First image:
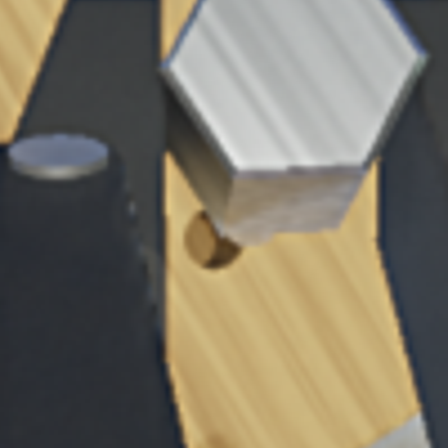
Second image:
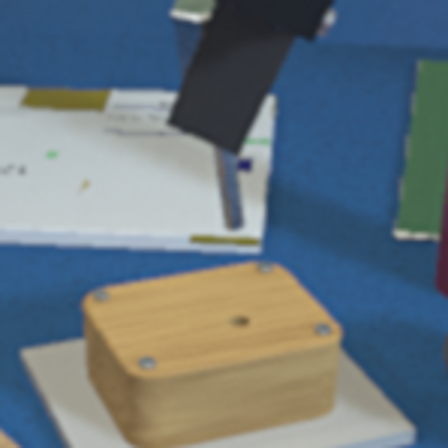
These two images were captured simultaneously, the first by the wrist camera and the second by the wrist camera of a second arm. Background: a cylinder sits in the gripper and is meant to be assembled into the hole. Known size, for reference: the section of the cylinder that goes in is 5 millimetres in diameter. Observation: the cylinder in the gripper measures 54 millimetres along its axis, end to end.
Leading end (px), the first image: (251, 214)
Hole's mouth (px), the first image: (214, 239)
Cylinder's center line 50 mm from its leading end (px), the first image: (289, 78)
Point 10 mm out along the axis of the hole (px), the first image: (235, 236)
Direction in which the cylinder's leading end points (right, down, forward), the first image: [0.00, 0.22, 0.97]
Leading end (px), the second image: (234, 225)
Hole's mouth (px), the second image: (238, 321)
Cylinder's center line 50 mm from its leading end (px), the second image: (206, 22)
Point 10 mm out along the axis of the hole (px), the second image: (239, 285)
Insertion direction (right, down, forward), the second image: [0.00, 0.80, 0.60]
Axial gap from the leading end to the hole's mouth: 26.8 mm
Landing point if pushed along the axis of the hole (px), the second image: (232, 324)
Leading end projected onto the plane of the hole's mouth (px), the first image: (191, 223)
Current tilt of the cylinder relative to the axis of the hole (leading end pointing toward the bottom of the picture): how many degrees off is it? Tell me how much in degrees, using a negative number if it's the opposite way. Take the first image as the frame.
7
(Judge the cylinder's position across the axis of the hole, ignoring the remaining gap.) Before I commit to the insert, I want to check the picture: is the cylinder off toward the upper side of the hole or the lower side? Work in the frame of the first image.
It's off toward the upper side in the picture.
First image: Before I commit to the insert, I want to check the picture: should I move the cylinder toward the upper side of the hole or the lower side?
Move it toward the lower side in the picture.
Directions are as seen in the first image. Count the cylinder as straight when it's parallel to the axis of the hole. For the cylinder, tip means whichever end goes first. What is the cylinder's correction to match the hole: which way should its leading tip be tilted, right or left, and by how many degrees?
Left, 9 degrees
